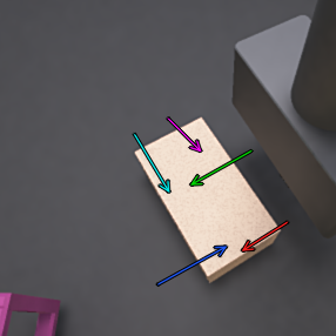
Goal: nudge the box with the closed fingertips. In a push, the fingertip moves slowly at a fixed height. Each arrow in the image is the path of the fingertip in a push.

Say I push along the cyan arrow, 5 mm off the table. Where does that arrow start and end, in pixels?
From [134, 134] to [168, 191]

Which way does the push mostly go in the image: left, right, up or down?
down

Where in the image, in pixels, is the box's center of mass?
[205, 198]

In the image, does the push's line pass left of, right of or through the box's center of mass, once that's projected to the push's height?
Left of it

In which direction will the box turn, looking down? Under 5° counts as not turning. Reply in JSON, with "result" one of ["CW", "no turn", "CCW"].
{"result": "CCW"}
